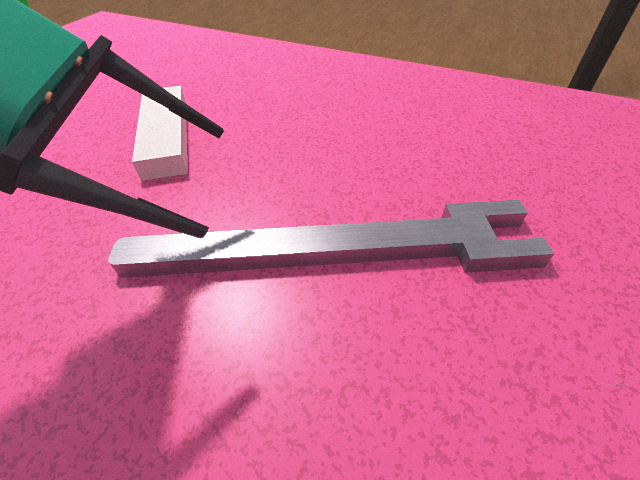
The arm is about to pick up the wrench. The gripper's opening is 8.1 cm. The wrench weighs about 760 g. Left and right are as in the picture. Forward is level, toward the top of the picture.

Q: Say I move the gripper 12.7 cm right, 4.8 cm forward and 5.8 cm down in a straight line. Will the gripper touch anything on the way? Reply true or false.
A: true
